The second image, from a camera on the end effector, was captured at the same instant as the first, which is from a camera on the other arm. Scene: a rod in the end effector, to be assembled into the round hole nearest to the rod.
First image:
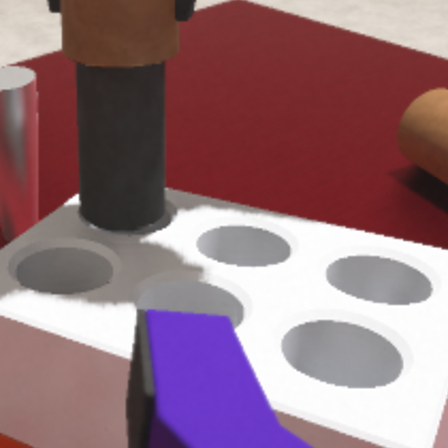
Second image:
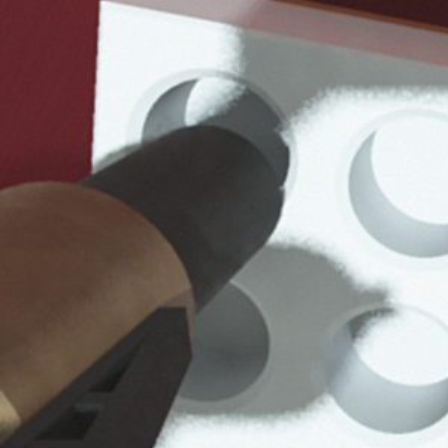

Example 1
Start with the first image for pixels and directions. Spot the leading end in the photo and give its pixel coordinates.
(122, 215)
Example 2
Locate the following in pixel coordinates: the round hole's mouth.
(127, 211)
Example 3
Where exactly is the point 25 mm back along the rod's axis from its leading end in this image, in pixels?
(121, 137)
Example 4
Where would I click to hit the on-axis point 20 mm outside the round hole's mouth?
(128, 151)
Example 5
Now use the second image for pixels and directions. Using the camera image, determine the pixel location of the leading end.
(213, 192)
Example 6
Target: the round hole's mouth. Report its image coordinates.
(211, 154)
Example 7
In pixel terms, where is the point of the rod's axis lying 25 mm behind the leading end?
(153, 238)
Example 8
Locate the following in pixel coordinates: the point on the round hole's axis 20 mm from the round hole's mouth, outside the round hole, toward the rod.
(166, 184)
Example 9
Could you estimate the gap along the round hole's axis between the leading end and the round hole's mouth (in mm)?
2
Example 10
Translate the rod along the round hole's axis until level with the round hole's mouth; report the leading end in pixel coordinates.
(217, 189)
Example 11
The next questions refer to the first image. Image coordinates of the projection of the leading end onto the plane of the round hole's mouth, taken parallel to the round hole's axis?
(122, 221)
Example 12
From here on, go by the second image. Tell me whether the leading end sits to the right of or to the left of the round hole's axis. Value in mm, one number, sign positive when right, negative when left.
0
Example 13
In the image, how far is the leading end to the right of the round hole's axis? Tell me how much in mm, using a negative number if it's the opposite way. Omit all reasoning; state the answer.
0
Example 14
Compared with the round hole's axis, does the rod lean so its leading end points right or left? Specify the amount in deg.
0.6° right
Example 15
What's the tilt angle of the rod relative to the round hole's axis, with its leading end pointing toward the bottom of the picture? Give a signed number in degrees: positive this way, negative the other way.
-0.2
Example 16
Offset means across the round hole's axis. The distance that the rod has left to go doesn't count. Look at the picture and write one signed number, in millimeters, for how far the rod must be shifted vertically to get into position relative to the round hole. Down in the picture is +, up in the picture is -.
-7 mm
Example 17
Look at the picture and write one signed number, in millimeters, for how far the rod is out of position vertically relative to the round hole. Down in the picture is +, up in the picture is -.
+7 mm
